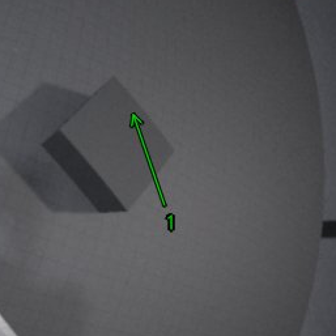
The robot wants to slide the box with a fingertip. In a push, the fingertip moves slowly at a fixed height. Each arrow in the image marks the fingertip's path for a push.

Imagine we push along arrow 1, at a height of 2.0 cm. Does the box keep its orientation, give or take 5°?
No
